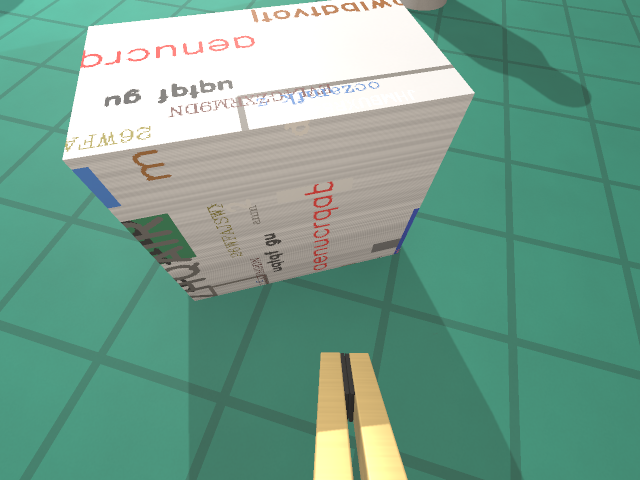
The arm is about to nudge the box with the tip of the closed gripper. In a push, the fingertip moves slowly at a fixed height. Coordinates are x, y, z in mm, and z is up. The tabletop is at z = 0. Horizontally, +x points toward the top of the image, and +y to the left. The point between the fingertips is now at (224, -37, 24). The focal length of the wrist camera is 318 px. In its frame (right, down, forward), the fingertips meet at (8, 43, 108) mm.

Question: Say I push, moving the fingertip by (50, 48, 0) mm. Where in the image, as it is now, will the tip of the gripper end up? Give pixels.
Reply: (224, 238)

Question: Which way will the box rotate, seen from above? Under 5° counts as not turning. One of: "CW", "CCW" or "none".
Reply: CW
